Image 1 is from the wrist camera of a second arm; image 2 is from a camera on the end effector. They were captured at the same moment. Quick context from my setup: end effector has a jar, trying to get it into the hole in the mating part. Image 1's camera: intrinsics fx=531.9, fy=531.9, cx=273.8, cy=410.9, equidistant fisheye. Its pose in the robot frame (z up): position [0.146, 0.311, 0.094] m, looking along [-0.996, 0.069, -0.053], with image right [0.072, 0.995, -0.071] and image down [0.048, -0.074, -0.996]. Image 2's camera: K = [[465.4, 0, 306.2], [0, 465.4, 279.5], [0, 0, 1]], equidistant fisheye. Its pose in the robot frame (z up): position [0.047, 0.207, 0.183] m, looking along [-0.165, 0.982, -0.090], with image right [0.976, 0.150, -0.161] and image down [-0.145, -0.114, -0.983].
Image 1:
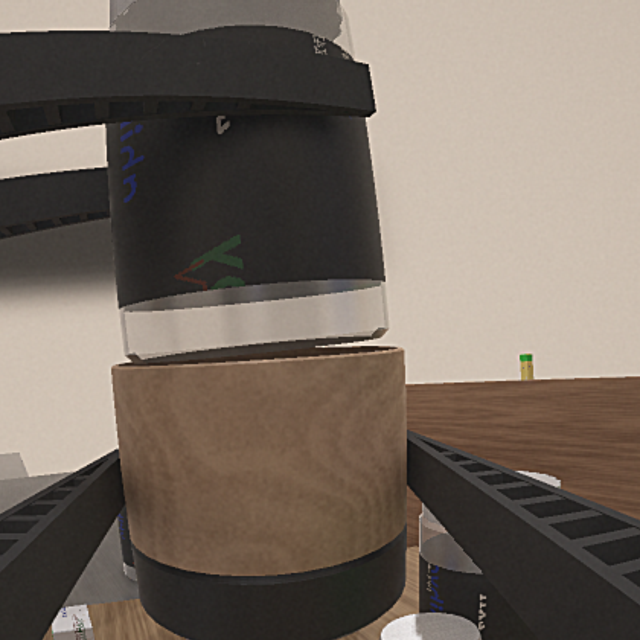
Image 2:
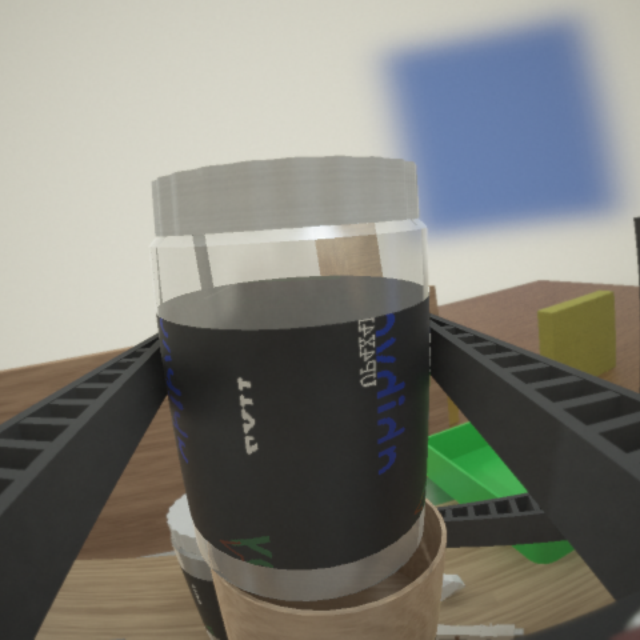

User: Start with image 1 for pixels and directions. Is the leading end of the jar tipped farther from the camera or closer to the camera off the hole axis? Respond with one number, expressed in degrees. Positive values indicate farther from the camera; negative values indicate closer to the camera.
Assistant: 1
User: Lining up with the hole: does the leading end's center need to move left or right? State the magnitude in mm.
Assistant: left, 0.1 mm
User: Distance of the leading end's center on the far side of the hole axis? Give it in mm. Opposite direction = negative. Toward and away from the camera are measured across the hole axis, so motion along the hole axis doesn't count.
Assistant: 4.6
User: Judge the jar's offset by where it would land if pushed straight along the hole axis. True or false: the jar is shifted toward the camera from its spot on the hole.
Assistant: False
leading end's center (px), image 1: [257, 347]
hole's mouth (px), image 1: [257, 354]
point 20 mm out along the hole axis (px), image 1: [252, 269]
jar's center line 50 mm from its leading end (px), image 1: [237, 149]
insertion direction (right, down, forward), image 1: [0.06, 0.99, 0.14]
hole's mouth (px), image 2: [326, 530]
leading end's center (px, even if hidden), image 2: [309, 525]
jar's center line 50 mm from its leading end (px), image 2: [297, 363]
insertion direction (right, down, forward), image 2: [0.07, 0.99, 0.10]
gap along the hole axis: 1.4 mm
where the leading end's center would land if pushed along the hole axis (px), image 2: [310, 529]
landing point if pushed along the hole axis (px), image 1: [257, 353]
